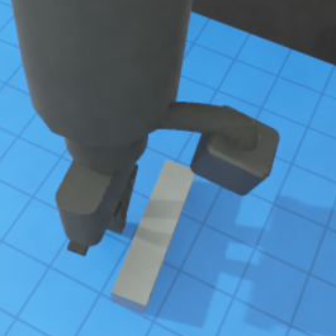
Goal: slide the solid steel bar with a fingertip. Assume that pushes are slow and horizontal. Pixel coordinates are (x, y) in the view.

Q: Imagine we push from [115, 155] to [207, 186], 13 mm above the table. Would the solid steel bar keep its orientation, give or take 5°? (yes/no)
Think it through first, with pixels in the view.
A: In the view, it goes mostly right.
The center of mass is at [155, 233].
The push's line passes above the center of mass.
Pushing right, above the center of mass, turns it clockwise.
Answer: no
